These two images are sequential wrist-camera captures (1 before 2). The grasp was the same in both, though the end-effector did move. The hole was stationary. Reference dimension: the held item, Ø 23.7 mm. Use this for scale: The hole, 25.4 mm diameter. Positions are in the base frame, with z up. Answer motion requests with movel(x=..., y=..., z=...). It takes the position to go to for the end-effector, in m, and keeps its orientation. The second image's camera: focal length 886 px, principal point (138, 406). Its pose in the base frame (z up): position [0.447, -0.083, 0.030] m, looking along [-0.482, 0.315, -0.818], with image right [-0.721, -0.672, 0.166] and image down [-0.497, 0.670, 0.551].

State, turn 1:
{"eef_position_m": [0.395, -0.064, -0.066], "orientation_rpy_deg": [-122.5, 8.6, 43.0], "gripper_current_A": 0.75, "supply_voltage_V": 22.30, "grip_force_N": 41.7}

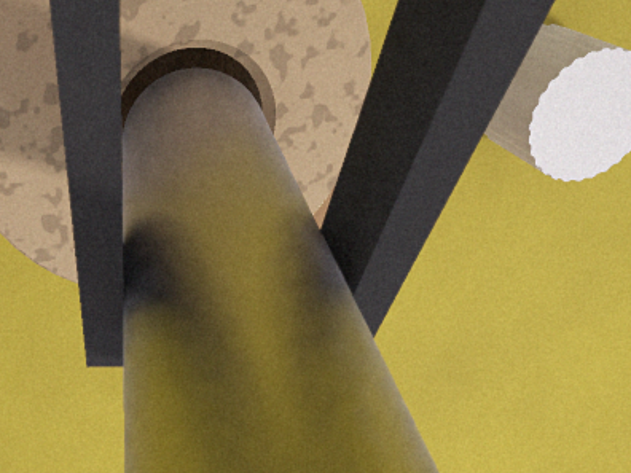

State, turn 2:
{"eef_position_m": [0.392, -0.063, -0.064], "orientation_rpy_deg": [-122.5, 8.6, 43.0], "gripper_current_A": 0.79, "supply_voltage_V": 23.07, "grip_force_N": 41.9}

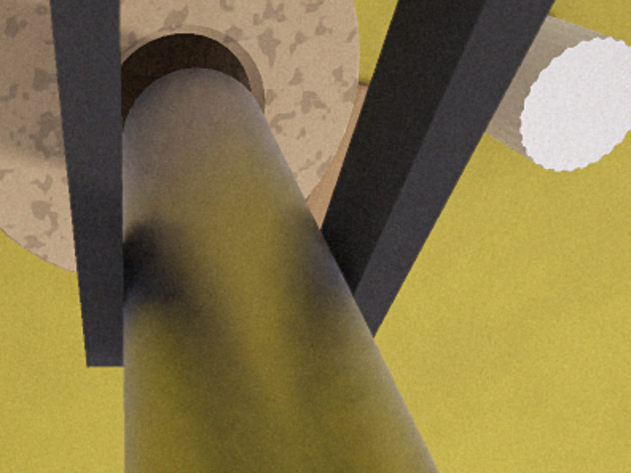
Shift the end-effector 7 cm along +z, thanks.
movel(x=0.392, y=-0.063, z=0.006)
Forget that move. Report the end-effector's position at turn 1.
[0.395, -0.064, -0.066]
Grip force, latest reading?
41.9 N
